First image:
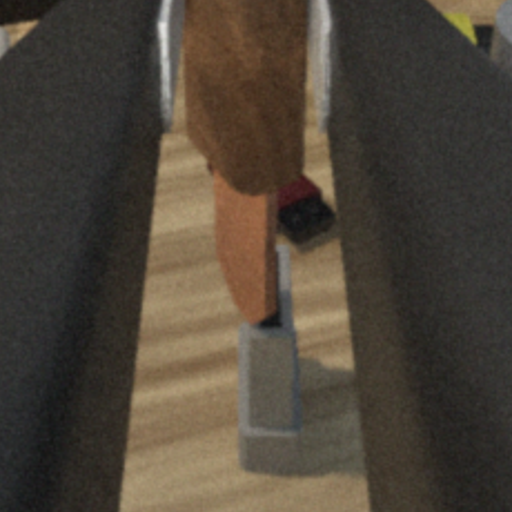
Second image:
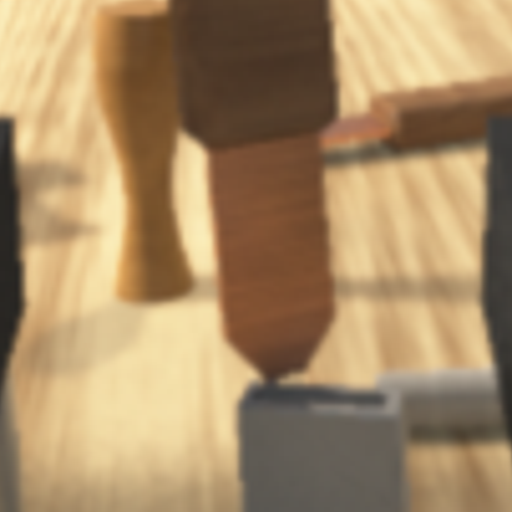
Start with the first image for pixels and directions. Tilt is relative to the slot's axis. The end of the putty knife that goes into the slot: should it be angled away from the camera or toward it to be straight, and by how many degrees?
Toward the camera, 2°
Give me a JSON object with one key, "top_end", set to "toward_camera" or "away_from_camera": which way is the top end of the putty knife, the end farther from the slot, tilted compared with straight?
{"top_end": "toward_camera"}
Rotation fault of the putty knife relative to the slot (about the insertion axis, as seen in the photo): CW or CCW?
CCW
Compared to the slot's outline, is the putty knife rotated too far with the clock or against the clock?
against
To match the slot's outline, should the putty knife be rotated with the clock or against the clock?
with
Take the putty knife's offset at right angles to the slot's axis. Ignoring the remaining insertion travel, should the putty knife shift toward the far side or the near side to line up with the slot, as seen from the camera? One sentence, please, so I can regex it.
It should shift toward the far side.
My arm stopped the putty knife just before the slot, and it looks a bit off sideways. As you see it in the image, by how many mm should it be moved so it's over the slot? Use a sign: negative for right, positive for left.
-4.8 mm
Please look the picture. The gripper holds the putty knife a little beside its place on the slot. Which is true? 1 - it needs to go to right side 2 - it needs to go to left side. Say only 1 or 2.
1
